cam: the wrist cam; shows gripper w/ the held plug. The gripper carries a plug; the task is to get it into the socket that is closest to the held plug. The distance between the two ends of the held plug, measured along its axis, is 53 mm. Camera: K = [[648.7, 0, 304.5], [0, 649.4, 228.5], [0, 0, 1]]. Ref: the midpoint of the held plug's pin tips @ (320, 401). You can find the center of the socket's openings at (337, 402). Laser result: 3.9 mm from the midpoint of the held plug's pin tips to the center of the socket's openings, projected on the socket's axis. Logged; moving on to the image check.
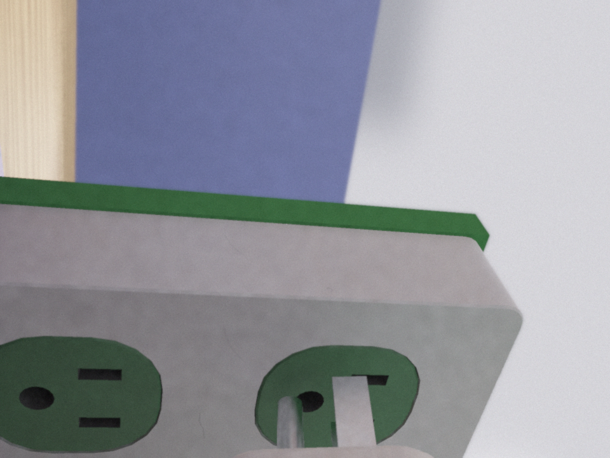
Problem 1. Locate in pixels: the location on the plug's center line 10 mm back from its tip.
(323, 446)

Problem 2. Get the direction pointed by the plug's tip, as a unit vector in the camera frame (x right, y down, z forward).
[-0.03, -0.57, 0.82]

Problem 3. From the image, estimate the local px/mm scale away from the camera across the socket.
3.4

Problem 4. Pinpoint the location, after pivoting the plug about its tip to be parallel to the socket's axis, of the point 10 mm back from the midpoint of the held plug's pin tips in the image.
(329, 444)

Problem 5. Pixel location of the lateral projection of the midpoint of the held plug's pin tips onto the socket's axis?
(341, 417)

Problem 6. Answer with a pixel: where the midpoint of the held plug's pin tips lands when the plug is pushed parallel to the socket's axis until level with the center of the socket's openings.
(317, 386)

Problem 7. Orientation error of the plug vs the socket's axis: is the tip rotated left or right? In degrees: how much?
right, 6°

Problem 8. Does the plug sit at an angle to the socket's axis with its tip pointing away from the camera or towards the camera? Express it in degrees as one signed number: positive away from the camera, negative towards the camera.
-1

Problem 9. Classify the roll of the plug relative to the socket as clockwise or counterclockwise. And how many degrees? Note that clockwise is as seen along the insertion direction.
counterclockwise, 10°

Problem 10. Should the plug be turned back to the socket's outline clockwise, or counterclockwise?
clockwise

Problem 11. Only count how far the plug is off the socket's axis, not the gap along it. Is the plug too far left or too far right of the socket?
left

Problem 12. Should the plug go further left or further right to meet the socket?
right

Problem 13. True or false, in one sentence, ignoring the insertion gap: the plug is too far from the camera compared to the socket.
False, it is not too far from the camera.
